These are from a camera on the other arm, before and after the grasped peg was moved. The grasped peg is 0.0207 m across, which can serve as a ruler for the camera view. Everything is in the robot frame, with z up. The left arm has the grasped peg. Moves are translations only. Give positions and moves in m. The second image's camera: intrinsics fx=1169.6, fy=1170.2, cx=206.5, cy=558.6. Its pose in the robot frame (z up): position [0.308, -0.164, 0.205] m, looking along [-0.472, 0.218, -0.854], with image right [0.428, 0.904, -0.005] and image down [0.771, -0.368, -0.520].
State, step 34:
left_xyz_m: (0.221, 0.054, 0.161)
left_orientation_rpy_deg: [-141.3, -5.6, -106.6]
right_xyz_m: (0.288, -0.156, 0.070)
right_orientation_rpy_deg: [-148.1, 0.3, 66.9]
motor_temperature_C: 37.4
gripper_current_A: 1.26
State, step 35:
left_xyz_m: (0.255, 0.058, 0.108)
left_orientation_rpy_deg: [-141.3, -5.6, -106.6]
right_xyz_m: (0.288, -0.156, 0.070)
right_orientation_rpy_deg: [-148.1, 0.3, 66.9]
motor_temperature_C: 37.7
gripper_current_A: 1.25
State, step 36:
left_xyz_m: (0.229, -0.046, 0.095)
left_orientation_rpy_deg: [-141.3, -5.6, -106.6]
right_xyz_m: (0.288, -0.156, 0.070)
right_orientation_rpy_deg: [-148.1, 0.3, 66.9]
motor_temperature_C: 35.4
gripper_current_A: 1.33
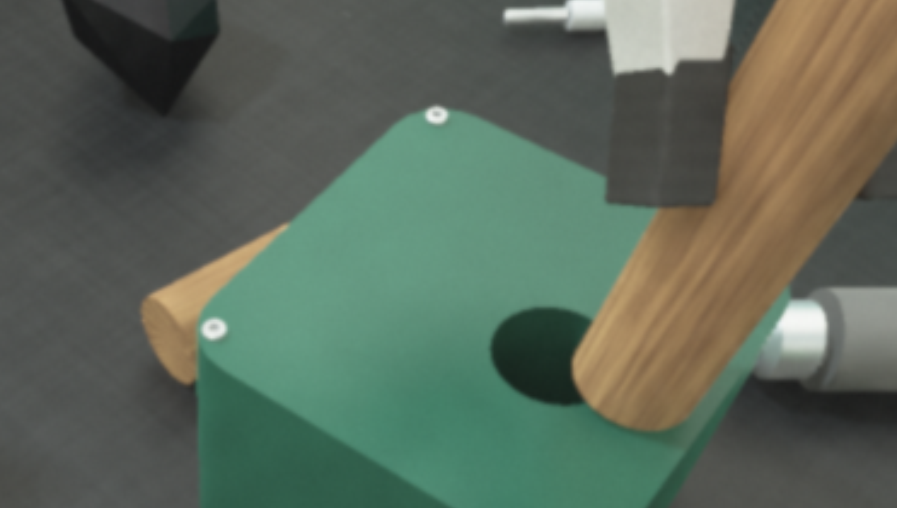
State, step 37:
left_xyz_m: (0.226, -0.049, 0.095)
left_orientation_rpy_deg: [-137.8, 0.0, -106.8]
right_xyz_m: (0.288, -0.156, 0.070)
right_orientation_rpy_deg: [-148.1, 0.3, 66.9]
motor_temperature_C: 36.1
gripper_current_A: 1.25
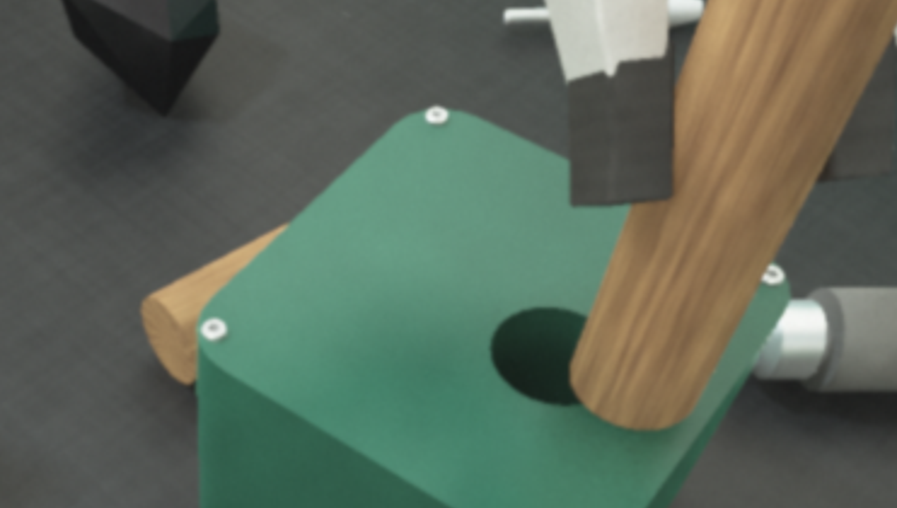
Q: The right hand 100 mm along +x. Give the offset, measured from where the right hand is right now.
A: (0.100, 0.000, 0.000)

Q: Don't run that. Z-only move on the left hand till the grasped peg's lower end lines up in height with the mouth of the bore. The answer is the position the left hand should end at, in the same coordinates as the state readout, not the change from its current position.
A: (0.226, -0.049, 0.094)

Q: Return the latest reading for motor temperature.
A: 36.1 C
